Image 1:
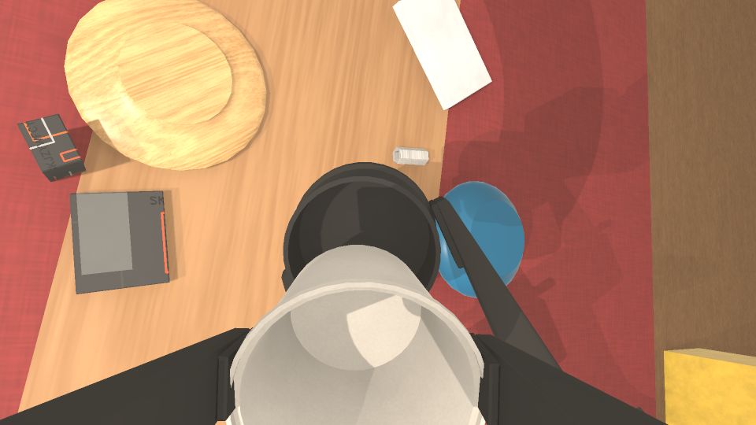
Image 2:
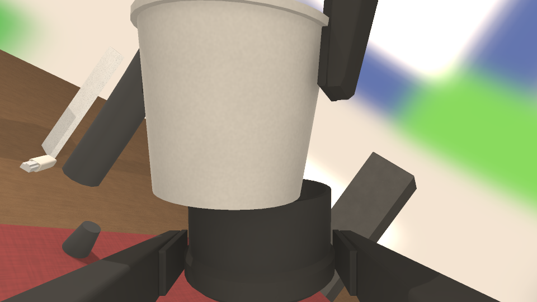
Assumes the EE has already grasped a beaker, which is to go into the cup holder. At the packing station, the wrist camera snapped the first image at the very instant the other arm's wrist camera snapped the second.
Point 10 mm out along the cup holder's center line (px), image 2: [259, 157]
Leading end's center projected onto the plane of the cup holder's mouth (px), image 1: [356, 307]
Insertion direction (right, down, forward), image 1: [0.00, -0.21, 0.98]
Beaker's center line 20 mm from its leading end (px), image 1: [357, 343]
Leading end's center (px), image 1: [356, 310]
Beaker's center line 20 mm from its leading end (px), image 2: [231, 120]
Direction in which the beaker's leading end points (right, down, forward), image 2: [-0.06, 0.99, 0.10]
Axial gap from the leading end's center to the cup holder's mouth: 2.1 mm
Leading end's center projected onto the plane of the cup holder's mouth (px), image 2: [228, 196]
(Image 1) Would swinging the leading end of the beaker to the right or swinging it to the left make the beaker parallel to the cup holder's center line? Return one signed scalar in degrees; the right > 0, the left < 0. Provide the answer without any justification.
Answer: 4
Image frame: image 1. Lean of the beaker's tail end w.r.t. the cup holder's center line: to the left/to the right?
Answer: Right
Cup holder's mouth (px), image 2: [259, 186]
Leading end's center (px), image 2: [228, 188]
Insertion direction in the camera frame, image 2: [0.00, 1.00, 0.07]
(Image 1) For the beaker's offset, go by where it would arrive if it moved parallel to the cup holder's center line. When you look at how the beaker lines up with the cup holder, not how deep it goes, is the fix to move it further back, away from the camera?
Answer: No
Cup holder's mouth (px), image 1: [361, 254]
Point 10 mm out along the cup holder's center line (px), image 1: [360, 265]
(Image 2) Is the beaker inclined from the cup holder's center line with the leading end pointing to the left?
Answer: Yes
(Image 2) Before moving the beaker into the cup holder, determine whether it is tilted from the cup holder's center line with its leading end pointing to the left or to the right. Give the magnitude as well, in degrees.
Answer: 3° left
